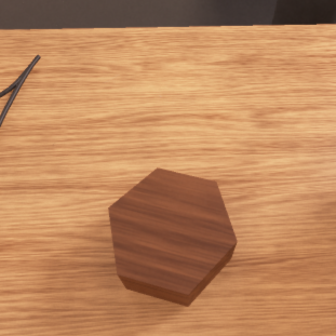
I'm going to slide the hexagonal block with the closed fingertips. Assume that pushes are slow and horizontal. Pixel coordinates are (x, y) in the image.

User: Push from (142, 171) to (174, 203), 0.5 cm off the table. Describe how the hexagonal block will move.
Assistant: It slides, and turns clockwise by about 20° (seen from above).
